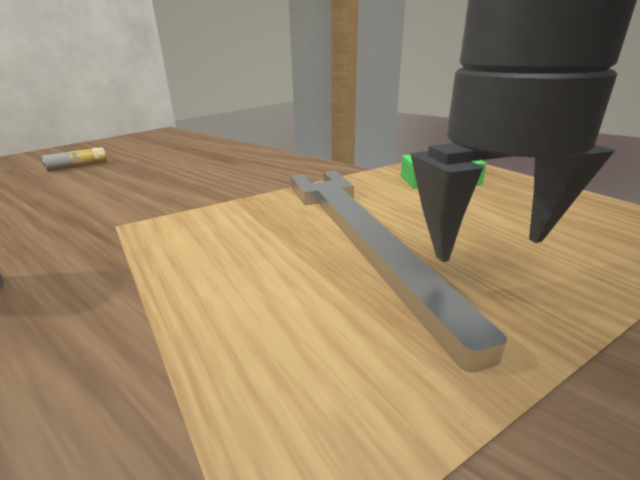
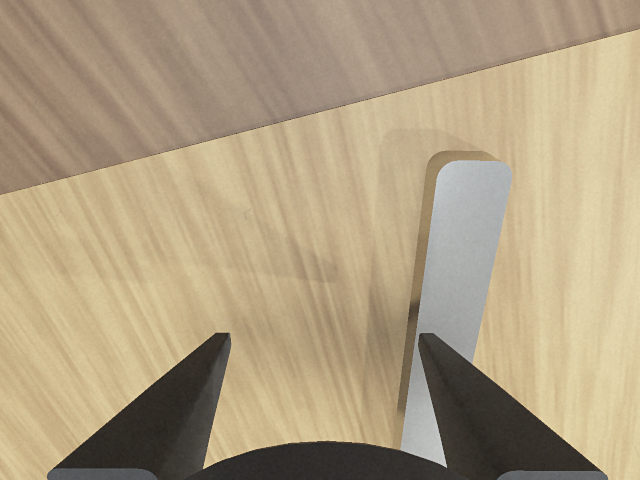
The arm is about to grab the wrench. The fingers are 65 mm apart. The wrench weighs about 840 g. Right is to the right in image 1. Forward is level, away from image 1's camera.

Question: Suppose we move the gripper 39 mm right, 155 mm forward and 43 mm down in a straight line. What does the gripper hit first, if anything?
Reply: The table
